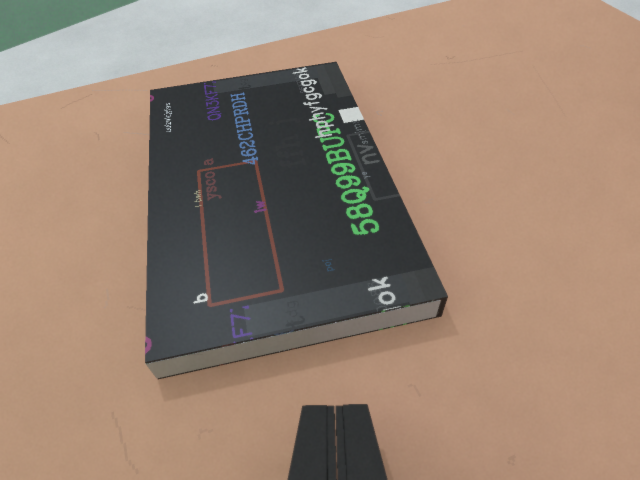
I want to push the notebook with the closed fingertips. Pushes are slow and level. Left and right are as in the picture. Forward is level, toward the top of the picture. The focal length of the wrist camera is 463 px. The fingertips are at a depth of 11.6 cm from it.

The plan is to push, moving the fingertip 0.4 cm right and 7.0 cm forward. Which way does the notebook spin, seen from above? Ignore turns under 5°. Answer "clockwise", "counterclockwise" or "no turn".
counterclockwise

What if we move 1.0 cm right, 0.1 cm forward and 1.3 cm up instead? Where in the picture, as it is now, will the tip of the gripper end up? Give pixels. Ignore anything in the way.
(377, 405)

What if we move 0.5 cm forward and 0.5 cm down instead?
(335, 417)
